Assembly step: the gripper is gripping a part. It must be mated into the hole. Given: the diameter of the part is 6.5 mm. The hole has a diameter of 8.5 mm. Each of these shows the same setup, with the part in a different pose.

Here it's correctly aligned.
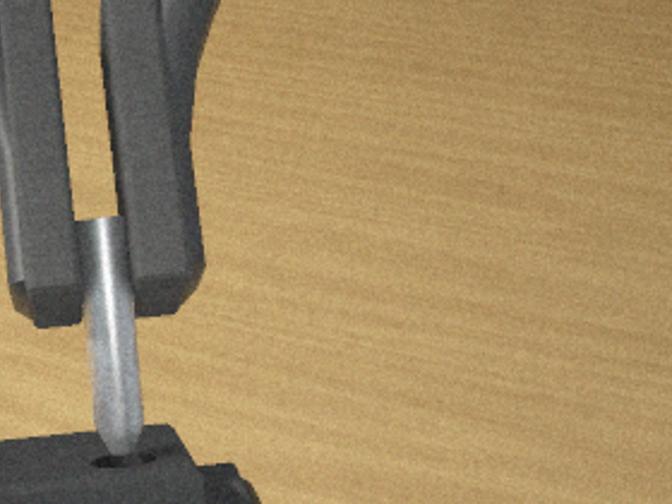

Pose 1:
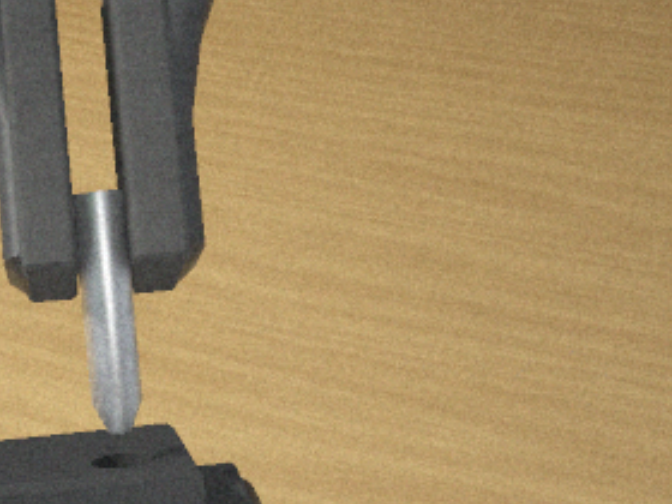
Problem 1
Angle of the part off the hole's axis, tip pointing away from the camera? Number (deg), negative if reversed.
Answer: 0.0

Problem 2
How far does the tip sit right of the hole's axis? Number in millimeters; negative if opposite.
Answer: 0.0

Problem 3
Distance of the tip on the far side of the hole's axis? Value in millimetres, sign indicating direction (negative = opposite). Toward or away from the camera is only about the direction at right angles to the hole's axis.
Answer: -1.6
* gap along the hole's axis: 4.2 mm

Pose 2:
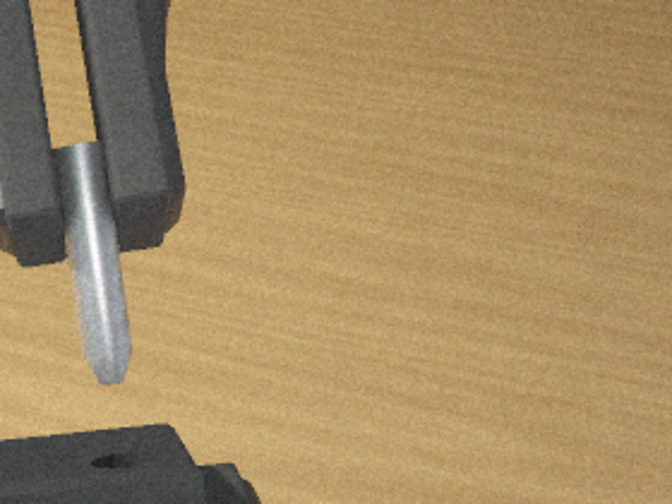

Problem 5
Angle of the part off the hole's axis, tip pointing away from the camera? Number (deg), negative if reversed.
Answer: -1.2

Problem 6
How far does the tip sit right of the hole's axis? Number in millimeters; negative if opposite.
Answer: -0.4

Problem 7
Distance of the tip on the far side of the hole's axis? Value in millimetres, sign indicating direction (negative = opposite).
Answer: 0.3
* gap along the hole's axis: 10.2 mm

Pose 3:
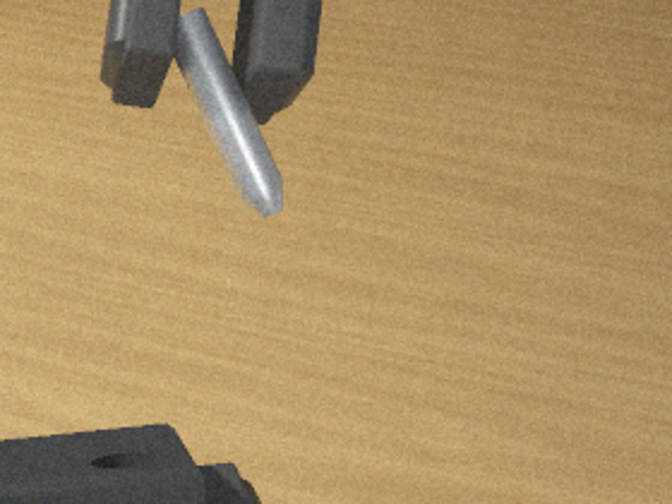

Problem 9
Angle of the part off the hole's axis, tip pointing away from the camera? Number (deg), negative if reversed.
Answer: -3.5

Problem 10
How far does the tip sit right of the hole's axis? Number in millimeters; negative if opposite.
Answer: 22.6

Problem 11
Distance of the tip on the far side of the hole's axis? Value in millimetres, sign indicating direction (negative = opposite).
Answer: 22.1
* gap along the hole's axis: 28.9 mm

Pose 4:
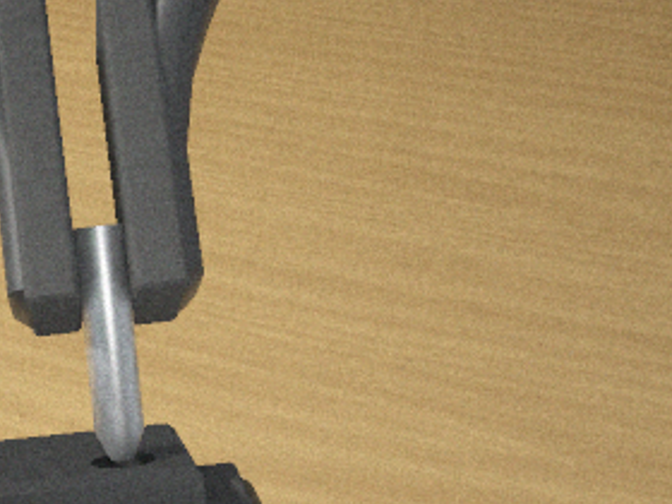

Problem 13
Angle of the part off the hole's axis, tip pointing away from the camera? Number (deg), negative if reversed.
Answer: 0.0

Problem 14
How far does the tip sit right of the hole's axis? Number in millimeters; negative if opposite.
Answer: 0.0

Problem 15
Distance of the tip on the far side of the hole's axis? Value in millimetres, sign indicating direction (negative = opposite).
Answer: 0.3
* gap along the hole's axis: 0.2 mm

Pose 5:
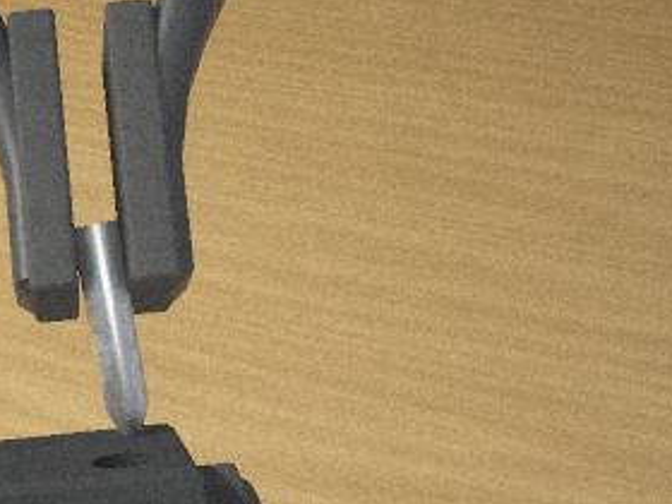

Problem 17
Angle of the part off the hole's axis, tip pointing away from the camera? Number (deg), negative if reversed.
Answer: 0.5

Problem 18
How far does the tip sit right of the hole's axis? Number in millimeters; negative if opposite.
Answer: 1.5

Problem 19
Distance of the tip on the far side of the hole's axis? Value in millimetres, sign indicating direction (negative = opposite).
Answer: 15.3
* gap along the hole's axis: 0.5 mm

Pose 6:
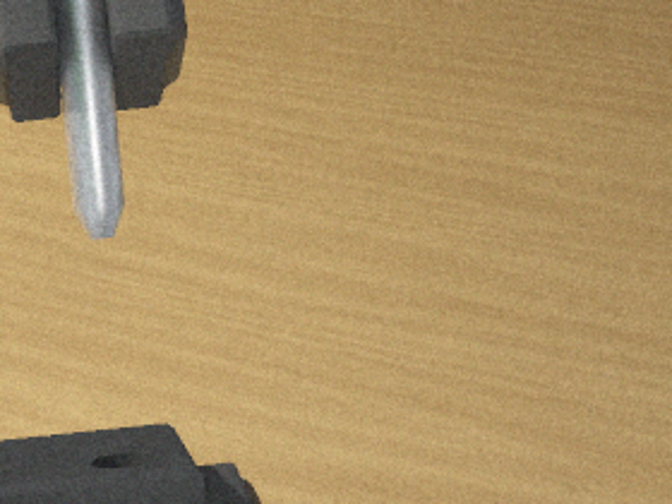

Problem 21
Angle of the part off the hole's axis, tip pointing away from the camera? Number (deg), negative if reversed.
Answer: 0.1

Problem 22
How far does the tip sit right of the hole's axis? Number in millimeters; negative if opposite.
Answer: 0.0

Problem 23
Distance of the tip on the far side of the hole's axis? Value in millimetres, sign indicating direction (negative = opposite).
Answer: -0.1
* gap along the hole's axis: 28.5 mm

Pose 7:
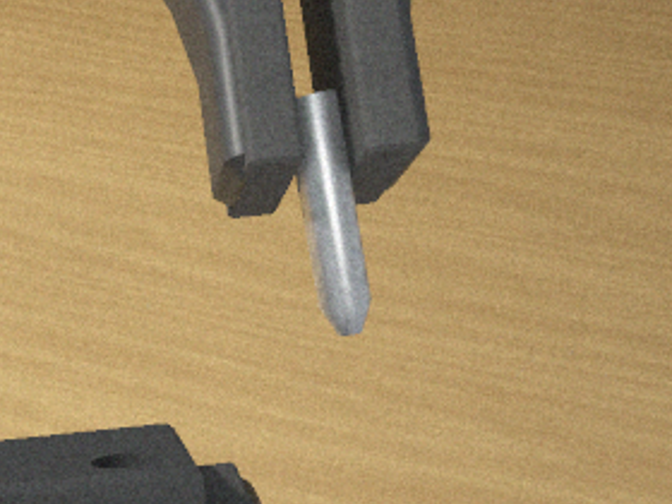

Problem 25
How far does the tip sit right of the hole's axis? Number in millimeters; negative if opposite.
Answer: 29.9

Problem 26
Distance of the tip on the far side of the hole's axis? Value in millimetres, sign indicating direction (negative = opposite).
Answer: 6.2
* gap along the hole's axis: 13.1 mm
